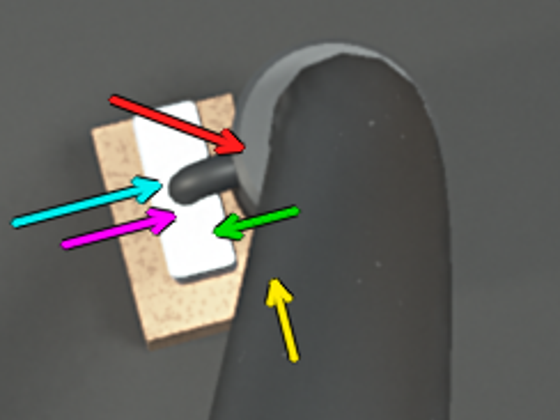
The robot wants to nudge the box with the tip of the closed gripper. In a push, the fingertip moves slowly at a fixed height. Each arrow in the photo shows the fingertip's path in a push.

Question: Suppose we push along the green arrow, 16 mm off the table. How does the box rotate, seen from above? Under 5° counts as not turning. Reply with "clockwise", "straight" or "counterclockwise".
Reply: straight
